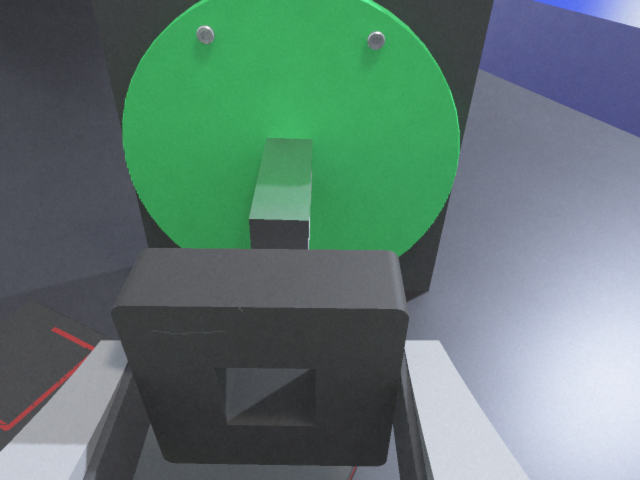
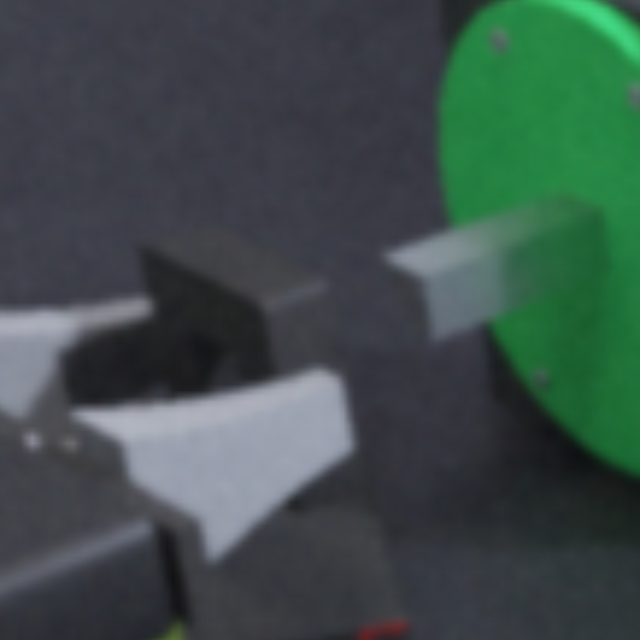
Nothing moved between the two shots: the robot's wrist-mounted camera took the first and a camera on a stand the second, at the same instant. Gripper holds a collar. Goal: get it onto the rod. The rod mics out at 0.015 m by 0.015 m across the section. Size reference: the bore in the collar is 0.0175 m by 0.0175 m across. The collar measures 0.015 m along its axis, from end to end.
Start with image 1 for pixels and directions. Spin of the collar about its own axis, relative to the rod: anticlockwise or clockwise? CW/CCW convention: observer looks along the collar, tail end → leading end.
anticlockwise

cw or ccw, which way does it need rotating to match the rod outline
cw

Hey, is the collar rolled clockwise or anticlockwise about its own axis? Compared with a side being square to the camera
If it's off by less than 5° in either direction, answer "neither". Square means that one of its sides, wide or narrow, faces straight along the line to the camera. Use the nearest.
anticlockwise

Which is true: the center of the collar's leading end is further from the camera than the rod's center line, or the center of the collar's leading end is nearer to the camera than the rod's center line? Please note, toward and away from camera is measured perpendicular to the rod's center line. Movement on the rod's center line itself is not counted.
further

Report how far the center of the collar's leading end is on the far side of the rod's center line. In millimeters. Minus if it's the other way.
1.1

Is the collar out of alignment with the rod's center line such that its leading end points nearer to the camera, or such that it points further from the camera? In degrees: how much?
0°

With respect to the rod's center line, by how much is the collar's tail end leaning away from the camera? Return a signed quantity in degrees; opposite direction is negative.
0

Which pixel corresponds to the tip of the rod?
(279, 243)

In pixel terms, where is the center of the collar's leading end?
(275, 336)

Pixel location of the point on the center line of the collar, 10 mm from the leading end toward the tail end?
(270, 376)

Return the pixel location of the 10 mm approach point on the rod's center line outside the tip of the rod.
(276, 268)

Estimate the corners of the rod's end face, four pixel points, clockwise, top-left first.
(248, 218), (309, 220), (308, 266), (252, 265)

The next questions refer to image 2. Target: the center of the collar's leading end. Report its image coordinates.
(285, 354)

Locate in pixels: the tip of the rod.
(407, 298)

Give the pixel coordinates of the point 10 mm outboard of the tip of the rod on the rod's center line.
(367, 314)

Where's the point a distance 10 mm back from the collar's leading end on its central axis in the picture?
(241, 370)

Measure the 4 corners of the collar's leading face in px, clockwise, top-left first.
(203, 218), (330, 279), (368, 491), (243, 423)

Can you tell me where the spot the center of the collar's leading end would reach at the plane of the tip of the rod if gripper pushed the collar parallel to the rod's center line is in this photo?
(412, 305)

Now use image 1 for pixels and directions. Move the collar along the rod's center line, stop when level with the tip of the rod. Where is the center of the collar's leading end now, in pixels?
(284, 247)

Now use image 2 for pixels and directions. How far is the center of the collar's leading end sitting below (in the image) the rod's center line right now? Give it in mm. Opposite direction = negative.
1.7

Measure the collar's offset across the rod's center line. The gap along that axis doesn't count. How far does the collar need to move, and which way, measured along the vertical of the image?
1.7 mm toward the top
